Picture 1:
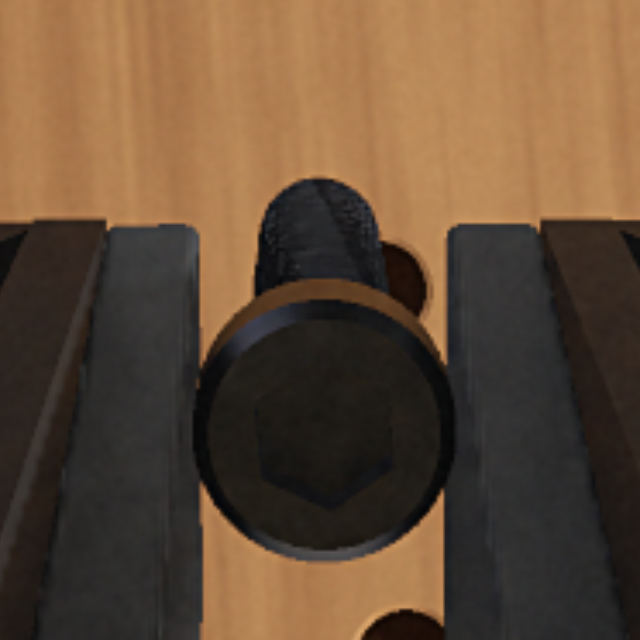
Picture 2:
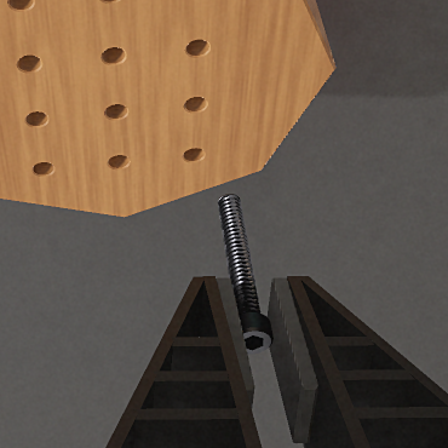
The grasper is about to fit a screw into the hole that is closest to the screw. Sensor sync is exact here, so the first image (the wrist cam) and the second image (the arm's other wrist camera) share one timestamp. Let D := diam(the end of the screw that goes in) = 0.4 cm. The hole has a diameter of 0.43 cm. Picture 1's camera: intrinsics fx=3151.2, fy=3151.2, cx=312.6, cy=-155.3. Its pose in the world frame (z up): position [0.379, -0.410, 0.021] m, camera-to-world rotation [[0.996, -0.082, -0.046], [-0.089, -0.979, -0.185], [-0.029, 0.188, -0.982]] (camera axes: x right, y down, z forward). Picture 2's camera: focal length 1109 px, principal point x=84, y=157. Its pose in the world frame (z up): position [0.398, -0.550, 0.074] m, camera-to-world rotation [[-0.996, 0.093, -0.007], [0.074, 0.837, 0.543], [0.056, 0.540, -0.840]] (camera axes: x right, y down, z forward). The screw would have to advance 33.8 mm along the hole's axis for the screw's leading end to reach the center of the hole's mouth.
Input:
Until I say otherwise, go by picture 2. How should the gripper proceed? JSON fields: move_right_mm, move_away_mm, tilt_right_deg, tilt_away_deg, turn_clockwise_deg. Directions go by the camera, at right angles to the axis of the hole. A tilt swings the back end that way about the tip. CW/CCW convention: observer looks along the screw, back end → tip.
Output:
{"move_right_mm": -0.1, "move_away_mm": -2.5, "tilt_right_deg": 1, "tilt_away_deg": 9, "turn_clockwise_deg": 0}
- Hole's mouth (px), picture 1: x=377, y=290
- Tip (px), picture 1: x=318, y=234
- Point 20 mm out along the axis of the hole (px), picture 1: x=357, y=300
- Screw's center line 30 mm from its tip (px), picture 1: x=324, y=434
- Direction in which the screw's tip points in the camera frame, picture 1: [0.00, -0.03, 1.00]
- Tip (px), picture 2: x=228, y=201
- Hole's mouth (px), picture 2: x=197, y=48
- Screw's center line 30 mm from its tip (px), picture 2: x=252, y=342
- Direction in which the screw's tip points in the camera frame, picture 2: [-0.02, -0.67, 0.74]
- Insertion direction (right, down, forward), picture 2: [-0.08, -0.77, 0.63]
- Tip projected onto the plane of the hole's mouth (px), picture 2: x=200, y=57
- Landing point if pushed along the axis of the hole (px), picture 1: x=360, y=233
